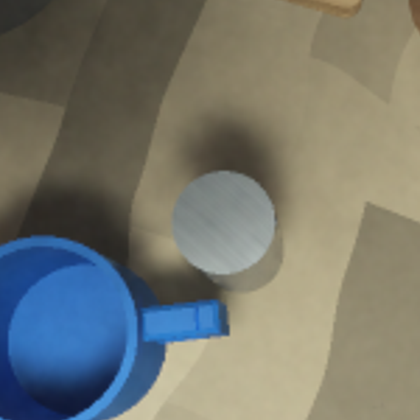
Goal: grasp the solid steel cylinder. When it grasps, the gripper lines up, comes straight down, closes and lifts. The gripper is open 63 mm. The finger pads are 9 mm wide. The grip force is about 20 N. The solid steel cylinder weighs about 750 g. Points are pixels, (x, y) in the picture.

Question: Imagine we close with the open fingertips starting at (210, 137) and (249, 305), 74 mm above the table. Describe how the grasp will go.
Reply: It's held firmly, and lifts cleanly.
